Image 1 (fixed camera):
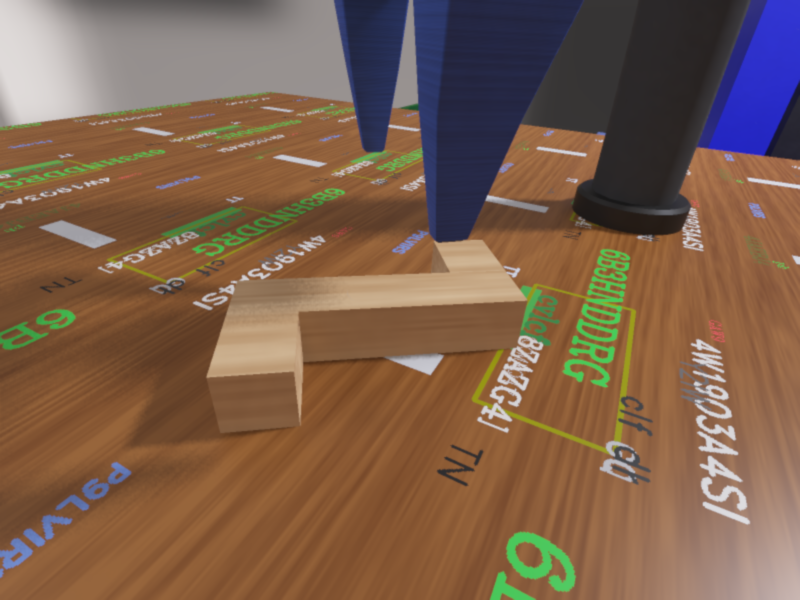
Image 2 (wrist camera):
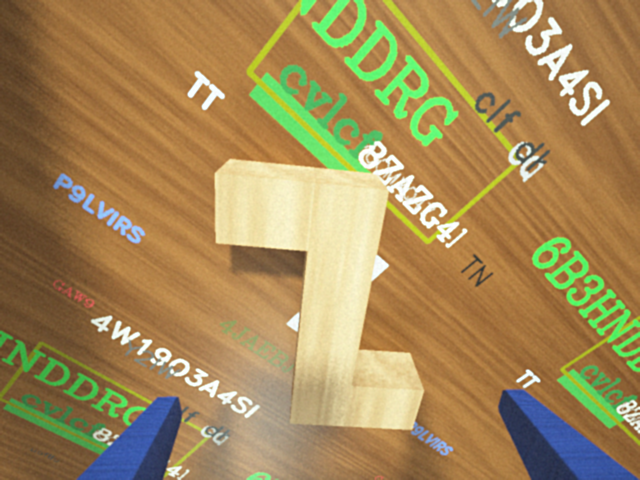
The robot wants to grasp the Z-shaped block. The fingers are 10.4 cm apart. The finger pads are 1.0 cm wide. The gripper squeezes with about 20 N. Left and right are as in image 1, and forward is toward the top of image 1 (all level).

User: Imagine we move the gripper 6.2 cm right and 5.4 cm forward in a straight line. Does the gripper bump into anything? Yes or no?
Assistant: No
